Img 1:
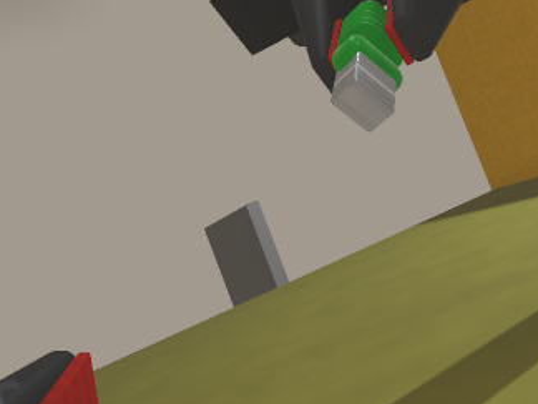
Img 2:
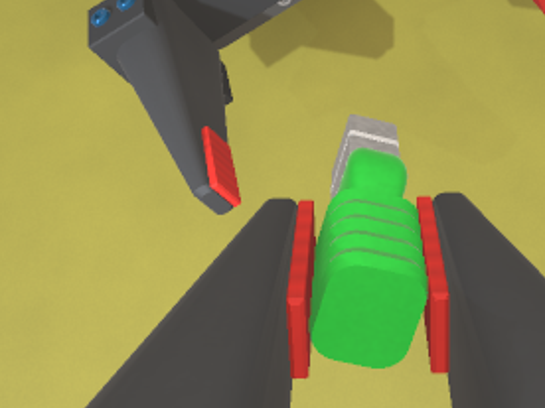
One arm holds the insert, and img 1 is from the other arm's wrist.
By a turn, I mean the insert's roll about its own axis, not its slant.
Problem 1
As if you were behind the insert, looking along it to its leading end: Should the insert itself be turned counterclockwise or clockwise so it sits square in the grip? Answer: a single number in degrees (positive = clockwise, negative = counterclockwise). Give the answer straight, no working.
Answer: -17

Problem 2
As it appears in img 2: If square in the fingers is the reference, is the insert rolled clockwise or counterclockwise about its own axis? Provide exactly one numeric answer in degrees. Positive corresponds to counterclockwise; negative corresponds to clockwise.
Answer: -17

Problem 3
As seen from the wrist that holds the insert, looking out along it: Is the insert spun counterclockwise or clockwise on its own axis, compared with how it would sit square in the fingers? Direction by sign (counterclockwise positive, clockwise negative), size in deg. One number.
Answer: -17
